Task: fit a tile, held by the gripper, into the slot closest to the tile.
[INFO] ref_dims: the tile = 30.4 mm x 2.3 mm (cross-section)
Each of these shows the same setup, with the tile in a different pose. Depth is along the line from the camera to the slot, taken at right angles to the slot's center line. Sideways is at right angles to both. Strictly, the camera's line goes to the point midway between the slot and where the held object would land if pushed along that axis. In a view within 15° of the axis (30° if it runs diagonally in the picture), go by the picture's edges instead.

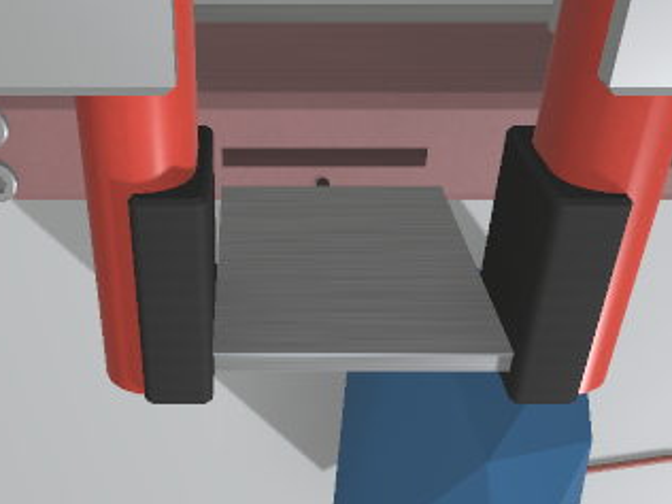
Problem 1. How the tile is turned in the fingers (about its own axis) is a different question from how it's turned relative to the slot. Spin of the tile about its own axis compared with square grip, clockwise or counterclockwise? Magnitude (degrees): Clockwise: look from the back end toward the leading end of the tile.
0°

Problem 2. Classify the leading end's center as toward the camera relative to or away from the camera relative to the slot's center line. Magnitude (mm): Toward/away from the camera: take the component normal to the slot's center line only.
0 mm
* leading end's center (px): [330, 193]

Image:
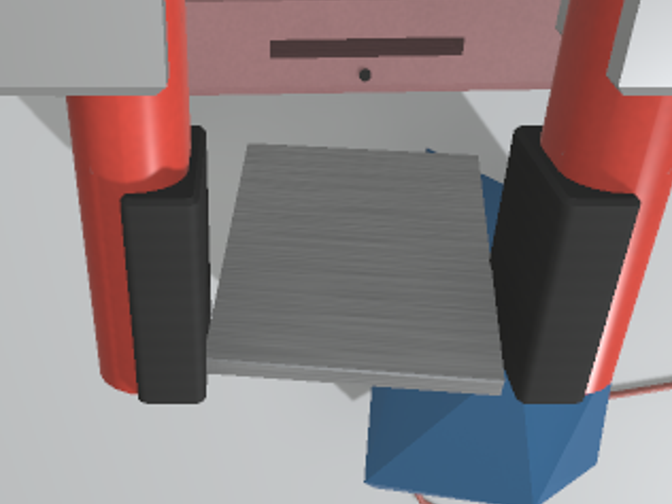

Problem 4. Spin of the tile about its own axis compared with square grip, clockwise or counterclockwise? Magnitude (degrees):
1° counterclockwise

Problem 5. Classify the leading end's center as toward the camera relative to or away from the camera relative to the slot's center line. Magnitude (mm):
3 mm away
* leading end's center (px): [361, 155]

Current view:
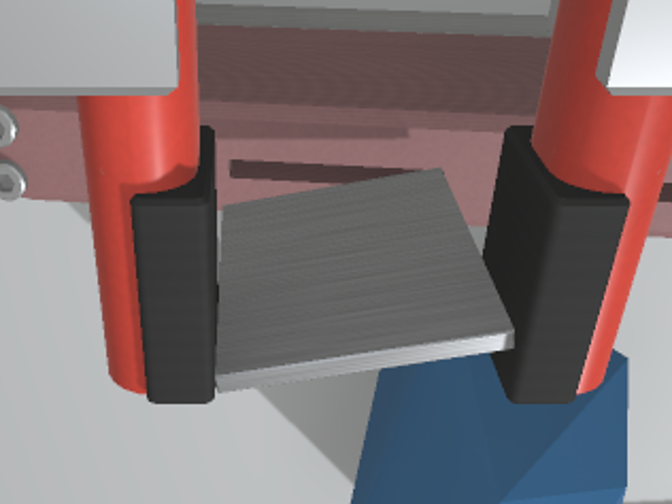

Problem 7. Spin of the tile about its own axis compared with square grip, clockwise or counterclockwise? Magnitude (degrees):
11° counterclockwise

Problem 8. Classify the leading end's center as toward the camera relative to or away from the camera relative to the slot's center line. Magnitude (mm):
0 mm
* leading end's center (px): [331, 193]

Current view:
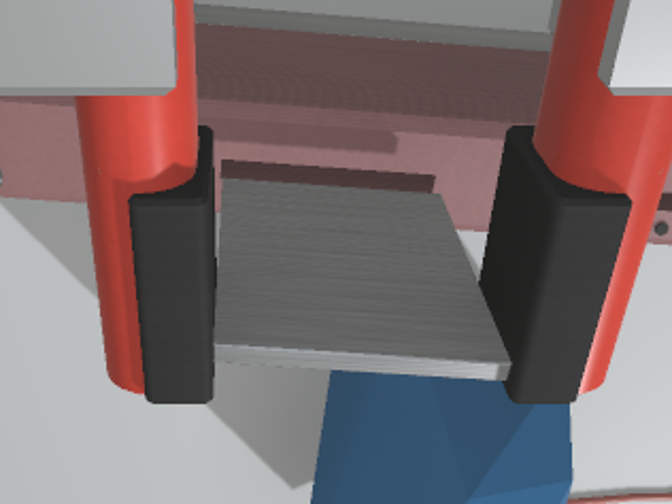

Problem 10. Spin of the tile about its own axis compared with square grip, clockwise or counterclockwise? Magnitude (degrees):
4° clockwise

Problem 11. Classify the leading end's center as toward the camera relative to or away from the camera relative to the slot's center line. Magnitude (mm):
0 mm
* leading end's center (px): [331, 193]

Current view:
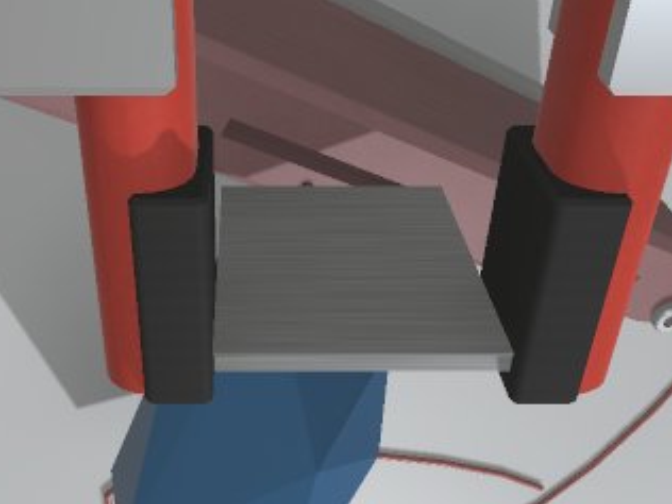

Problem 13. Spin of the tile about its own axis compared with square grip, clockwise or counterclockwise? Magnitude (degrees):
0°

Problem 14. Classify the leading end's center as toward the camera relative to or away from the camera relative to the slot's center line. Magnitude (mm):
2 mm away
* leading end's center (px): [330, 193]

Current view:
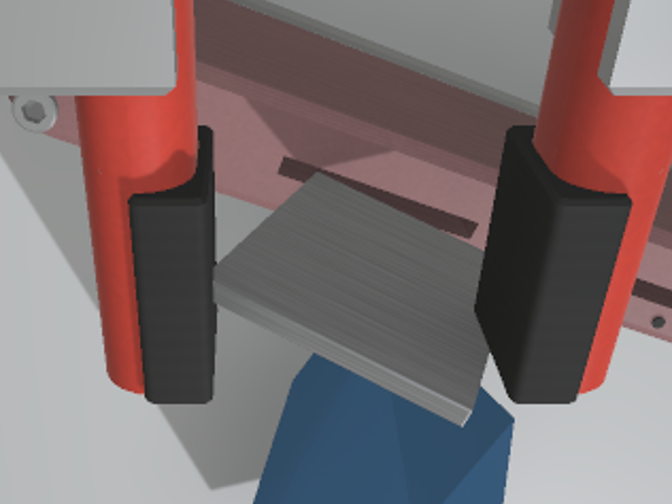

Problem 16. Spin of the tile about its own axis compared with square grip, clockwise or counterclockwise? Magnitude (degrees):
19° clockwise

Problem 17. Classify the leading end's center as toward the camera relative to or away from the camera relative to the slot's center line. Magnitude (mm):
2 mm away
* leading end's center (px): [411, 224]

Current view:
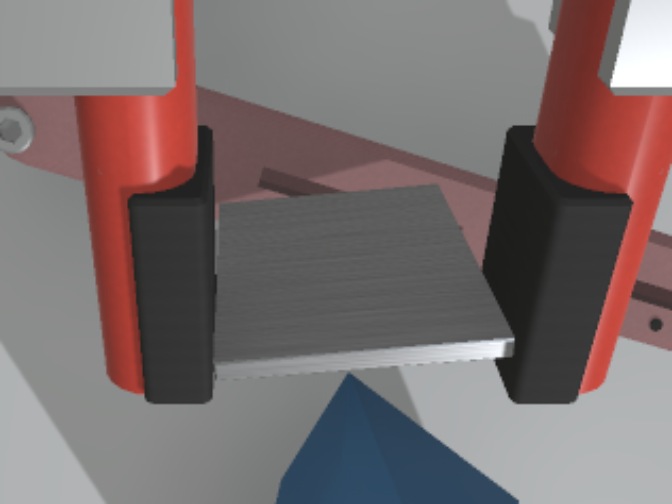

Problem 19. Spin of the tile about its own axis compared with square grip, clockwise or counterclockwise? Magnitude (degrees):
5° counterclockwise

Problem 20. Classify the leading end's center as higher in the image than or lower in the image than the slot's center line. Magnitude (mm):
1 mm higher
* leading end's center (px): [328, 200]

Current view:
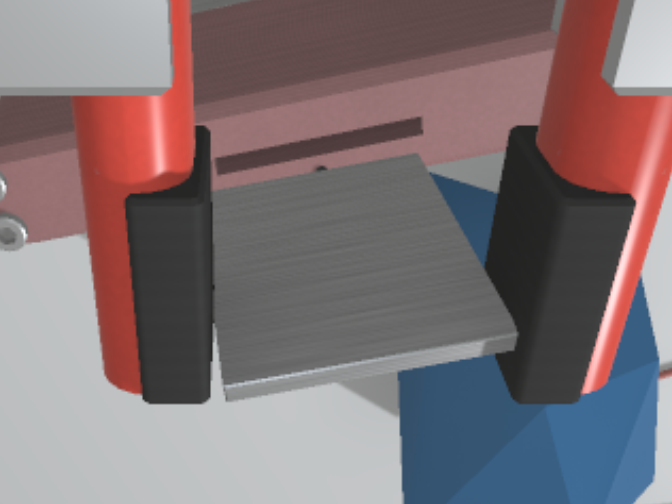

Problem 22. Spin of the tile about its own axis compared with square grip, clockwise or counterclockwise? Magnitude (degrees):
8° counterclockwise

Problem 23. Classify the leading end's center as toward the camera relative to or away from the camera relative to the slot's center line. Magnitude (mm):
1 mm toward
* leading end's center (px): [308, 179]
